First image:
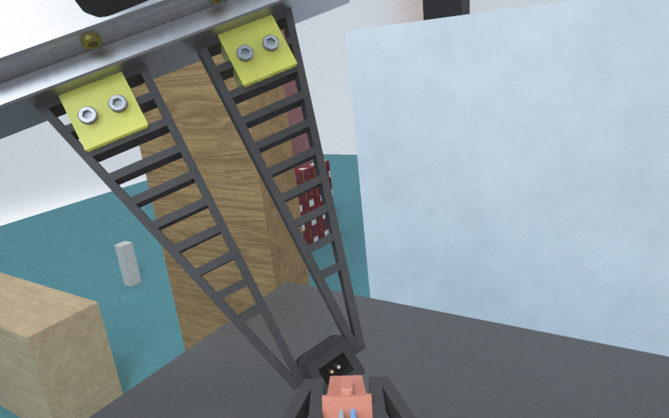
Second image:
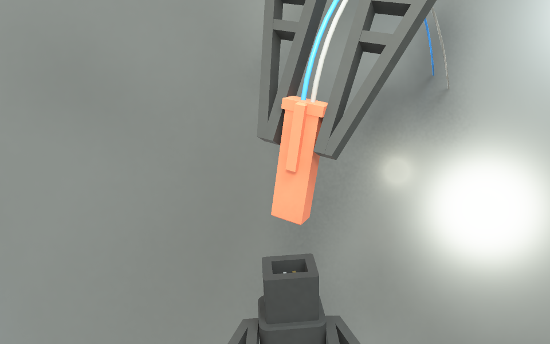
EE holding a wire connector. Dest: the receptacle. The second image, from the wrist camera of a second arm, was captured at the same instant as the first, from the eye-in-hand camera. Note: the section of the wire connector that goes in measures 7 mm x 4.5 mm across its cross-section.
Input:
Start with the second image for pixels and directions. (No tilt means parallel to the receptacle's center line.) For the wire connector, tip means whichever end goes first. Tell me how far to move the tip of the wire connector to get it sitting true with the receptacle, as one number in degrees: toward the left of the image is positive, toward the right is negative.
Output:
-9°
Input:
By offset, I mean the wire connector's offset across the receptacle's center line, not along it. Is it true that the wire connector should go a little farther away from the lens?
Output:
No
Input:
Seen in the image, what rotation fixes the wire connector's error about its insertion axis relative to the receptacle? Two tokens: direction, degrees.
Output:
anticlockwise 31
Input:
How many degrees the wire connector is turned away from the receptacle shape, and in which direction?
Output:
31° clockwise
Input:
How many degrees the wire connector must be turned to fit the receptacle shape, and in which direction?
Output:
31° counterclockwise
